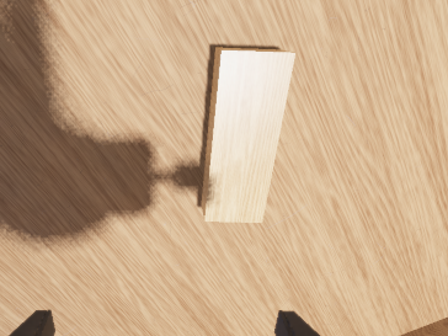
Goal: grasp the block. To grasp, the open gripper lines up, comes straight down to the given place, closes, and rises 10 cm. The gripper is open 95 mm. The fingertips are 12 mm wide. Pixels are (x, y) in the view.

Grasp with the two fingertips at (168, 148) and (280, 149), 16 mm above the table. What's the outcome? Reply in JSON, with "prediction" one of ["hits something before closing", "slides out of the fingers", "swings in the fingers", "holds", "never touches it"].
{"prediction": "holds"}
